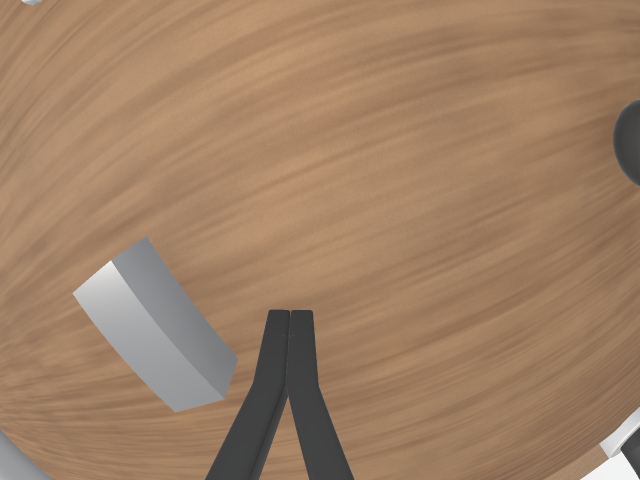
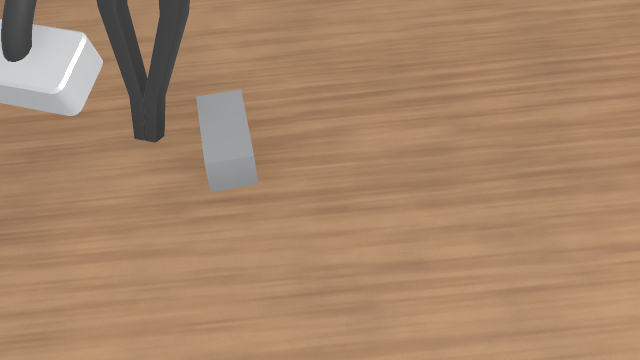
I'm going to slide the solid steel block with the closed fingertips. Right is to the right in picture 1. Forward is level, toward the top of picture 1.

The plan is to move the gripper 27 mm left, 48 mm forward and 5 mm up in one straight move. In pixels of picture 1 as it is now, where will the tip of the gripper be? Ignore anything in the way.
(195, 189)

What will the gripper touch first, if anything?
Nothing

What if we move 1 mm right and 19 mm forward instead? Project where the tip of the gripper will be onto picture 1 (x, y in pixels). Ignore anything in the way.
(291, 273)

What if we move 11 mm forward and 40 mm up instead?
(276, 378)

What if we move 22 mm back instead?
(294, 365)

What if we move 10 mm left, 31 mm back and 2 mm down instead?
(272, 376)
